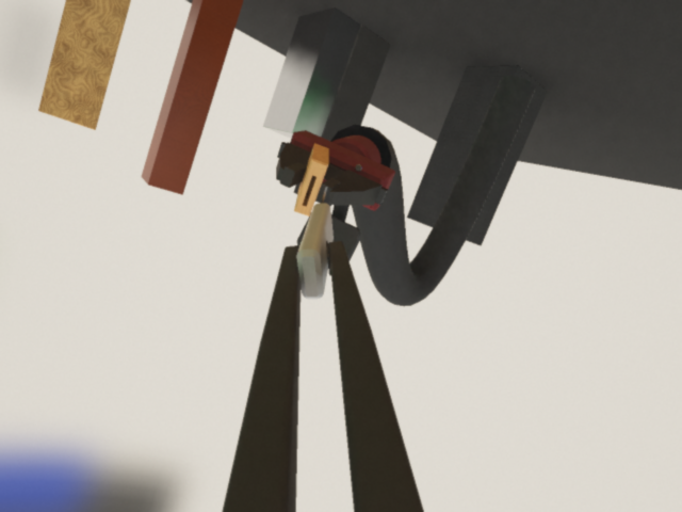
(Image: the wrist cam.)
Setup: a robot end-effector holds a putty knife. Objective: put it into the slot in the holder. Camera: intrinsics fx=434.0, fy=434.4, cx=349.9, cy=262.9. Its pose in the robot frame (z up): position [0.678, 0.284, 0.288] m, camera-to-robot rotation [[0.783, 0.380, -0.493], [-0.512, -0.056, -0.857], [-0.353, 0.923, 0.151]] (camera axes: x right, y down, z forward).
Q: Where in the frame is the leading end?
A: (329, 199)
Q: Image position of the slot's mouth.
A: (309, 191)
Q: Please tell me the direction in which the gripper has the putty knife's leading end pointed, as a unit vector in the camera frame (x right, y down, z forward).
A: [0.03, -0.43, 0.90]
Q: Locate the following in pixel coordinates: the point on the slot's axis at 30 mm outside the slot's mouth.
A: (306, 207)
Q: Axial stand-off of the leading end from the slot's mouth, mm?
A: 23.8 mm
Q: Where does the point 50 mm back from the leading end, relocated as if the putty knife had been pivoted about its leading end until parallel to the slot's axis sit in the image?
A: (328, 233)
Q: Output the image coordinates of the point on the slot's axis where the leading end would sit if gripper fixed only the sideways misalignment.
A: (307, 204)
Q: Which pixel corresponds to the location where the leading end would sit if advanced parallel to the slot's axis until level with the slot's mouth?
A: (329, 186)
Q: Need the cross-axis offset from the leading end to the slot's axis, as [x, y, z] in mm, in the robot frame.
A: [-9.2, 5.6, 7.0]
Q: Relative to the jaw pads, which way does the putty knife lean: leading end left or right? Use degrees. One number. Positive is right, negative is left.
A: +6
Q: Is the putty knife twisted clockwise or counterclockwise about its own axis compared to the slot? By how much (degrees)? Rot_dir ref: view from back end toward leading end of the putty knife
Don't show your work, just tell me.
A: counterclockwise, 25 degrees
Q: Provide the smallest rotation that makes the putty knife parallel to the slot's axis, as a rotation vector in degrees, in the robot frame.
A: [1, 1, -4]
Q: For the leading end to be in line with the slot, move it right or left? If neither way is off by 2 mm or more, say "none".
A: left
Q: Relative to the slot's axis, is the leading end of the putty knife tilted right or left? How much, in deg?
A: right, 4 degrees
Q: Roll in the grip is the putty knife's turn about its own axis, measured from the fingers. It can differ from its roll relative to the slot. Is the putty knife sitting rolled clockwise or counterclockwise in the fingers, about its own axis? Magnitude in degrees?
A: 0 degrees
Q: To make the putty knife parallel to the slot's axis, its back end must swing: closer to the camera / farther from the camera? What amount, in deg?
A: farther, 1 degree
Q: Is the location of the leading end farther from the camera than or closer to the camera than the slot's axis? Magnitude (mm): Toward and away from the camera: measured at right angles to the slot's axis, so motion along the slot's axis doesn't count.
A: closer, 4.2 mm
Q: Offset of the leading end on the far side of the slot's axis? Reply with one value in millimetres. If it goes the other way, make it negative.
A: -4.2
